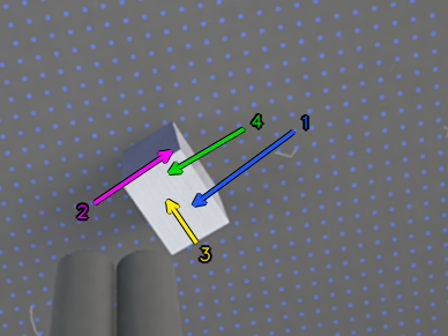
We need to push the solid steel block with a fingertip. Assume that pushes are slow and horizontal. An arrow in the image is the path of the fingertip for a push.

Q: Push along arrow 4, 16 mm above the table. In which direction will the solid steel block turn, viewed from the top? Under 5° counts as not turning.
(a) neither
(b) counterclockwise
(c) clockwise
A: b
